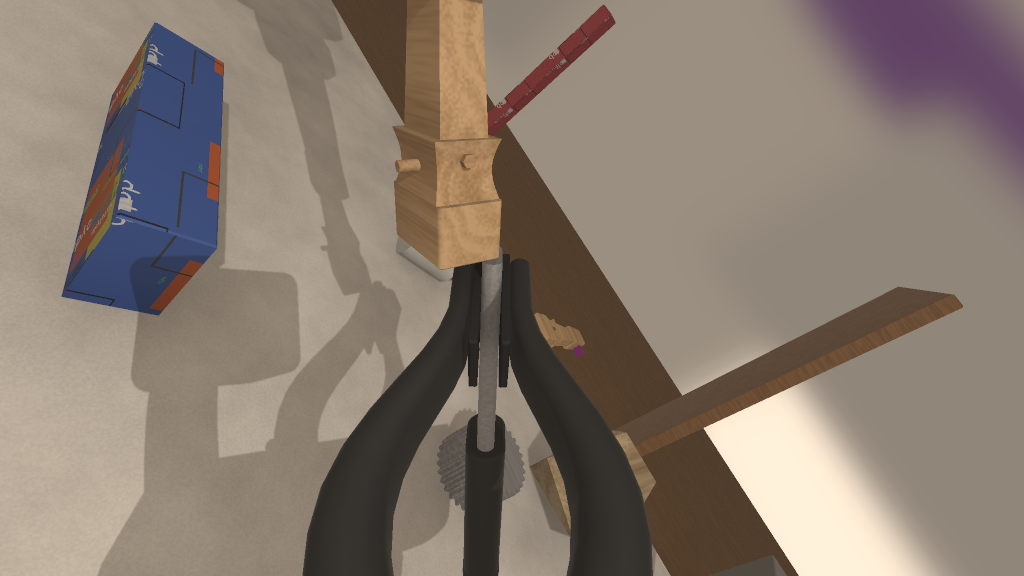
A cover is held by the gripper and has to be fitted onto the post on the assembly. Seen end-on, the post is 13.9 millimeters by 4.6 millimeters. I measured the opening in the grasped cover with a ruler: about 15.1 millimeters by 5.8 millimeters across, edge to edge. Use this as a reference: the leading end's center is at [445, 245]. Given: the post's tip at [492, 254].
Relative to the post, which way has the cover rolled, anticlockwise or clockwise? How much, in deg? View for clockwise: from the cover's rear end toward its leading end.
33° anticlockwise

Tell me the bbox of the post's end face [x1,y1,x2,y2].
[482, 245, 502, 264]

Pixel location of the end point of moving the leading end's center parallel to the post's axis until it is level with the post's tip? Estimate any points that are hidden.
[445, 252]

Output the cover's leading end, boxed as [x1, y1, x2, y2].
[395, 225, 500, 271]

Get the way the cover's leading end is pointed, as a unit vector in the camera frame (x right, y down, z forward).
[-0.05, 0.89, 0.44]

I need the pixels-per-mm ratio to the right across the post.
4.2

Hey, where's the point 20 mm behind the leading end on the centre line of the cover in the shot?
[445, 158]

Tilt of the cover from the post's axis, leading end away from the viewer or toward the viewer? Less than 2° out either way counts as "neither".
away

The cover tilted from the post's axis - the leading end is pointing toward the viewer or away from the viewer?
away

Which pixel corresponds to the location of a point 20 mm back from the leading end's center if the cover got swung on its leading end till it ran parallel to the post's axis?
[445, 157]

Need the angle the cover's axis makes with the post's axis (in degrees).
4
